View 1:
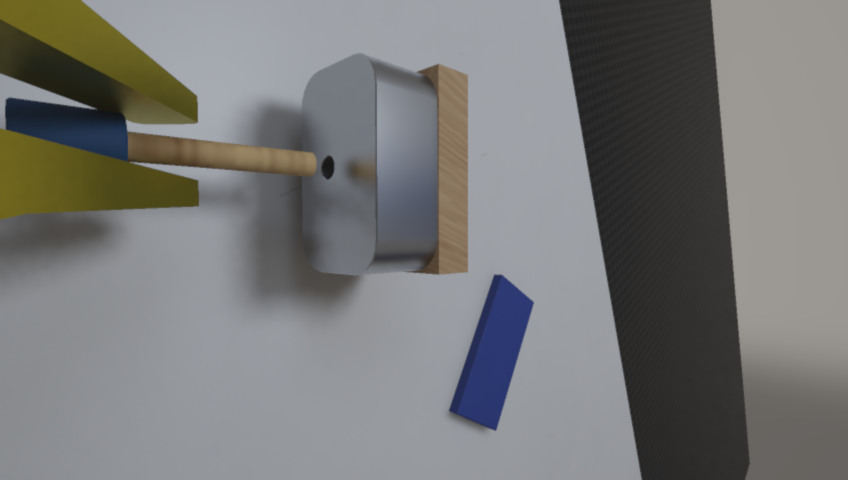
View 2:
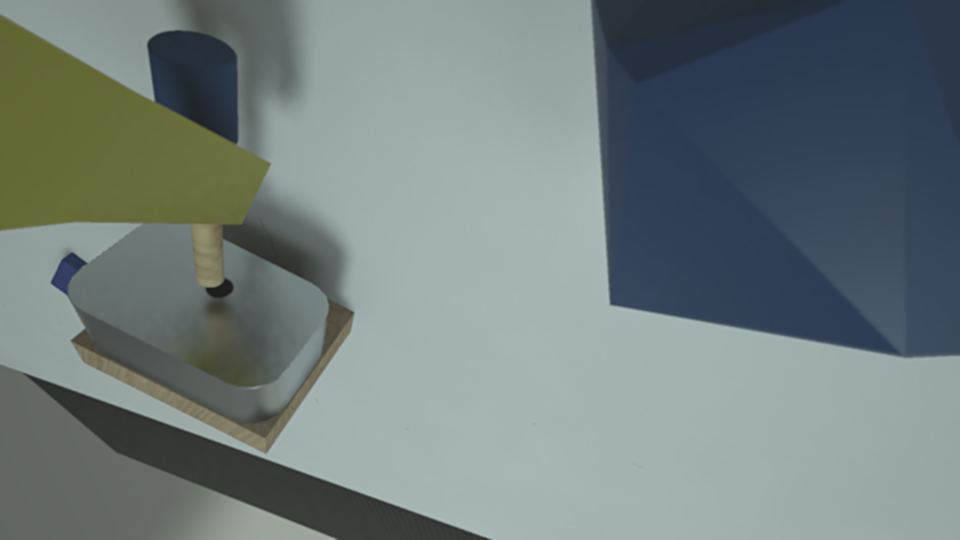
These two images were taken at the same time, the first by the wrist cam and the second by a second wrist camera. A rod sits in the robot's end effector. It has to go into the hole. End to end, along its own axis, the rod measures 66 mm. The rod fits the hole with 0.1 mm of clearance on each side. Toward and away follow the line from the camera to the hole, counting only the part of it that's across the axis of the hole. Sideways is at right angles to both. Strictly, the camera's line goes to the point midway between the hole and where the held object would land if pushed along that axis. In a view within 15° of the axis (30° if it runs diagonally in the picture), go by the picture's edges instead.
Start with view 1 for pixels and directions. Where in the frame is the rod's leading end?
[311, 164]
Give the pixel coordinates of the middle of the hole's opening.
[327, 167]
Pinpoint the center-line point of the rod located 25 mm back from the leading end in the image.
[222, 156]
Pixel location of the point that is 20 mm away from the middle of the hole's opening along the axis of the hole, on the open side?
[266, 160]
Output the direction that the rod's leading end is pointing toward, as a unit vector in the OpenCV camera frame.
[0.77, -0.02, 0.64]
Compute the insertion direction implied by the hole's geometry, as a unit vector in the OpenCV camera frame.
[0.71, -0.02, 0.71]
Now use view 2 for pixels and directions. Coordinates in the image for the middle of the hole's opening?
[219, 287]
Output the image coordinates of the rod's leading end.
[210, 278]
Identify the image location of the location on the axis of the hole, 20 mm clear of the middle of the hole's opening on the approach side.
[213, 243]
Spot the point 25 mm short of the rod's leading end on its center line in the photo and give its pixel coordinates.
[205, 211]
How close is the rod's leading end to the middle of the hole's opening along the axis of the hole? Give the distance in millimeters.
7 mm
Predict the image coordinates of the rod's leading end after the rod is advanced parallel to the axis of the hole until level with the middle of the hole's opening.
[213, 293]
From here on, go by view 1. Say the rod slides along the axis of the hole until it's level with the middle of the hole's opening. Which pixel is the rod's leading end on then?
[332, 167]
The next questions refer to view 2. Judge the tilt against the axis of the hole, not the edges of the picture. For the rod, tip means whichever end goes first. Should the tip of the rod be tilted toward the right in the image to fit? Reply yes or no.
yes
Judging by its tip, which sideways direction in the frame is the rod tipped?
Left
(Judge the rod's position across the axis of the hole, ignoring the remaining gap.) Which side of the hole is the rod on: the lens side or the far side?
the lens side
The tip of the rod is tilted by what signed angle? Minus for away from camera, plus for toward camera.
+3.8°
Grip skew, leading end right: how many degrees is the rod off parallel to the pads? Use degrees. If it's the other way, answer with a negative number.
+0.6
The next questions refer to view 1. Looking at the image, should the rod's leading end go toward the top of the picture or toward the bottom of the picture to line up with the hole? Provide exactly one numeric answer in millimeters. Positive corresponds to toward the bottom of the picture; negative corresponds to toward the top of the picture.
0
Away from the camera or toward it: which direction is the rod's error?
Toward the camera.
